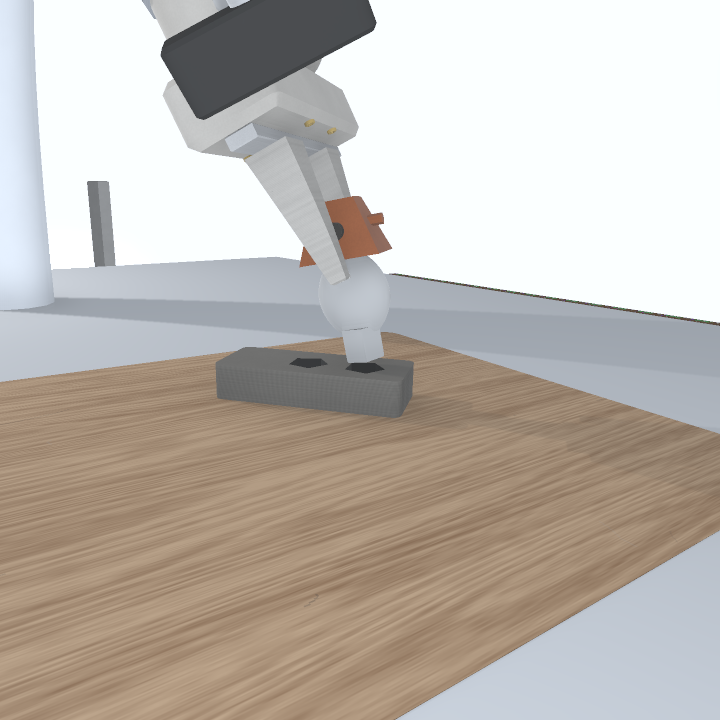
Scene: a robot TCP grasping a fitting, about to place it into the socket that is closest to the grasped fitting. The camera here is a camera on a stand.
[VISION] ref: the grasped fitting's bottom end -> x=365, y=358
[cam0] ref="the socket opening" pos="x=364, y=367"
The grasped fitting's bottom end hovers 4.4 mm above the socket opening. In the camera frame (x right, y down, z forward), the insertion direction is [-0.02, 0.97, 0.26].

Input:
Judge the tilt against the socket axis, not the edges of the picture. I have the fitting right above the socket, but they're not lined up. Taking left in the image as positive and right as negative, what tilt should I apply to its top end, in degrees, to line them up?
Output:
-12°

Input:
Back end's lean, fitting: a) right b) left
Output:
b

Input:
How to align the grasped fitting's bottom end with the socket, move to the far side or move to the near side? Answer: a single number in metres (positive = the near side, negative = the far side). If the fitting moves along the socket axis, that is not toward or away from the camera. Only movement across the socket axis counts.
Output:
0.0018

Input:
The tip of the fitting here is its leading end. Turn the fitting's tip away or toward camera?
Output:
away

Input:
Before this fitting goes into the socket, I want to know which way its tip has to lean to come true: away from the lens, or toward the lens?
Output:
Away from the lens

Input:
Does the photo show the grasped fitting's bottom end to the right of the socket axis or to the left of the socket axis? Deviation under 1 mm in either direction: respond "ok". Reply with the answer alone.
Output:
ok
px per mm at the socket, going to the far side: 0.5
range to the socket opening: 31.2 cm
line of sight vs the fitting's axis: 78°
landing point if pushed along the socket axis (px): x=365, y=366
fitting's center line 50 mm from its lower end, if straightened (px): x=368, y=260
